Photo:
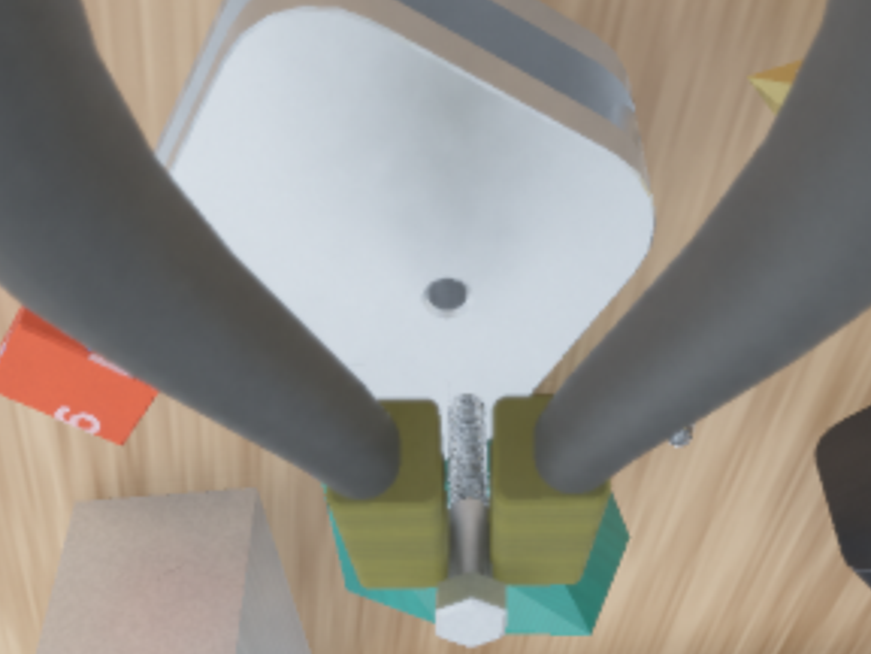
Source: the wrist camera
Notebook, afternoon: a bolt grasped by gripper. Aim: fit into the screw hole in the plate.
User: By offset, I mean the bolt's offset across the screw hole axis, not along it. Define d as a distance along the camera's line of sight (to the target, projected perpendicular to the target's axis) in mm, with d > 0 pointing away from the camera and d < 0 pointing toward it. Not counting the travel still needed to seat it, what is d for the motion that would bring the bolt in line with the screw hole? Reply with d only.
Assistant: -7.6
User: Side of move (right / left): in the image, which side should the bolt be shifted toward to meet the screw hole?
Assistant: Left
